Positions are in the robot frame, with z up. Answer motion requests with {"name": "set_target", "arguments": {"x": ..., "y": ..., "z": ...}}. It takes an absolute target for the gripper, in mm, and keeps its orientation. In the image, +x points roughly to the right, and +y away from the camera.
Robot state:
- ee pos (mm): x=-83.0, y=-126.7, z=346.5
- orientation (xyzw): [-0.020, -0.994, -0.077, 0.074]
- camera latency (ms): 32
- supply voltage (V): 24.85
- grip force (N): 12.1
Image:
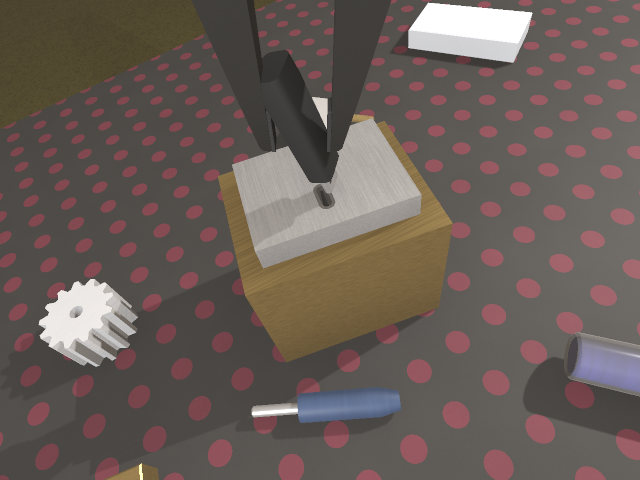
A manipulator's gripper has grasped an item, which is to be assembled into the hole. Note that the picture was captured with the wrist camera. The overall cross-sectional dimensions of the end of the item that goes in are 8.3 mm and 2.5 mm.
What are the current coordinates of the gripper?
x=-83.0, y=-126.7, z=346.5
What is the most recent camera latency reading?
32 ms
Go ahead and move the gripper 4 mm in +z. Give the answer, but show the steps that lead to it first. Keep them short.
Now at x=-83.0, y=-126.7, z=346.5
Move by x=0.0, y=0.0, z=4.0
x: -83.0 + 0.0 = -83.0
y: -126.7 + 0.0 = -126.7
z: 346.5 + 4.0 = 350.5
Answer: {"name": "set_target", "arguments": {"x": -83.0, "y": -126.7, "z": 350.5}}
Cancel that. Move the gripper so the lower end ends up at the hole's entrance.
{"name": "set_target", "arguments": {"x": -86.0, "y": -128.7, "z": 343.3}}
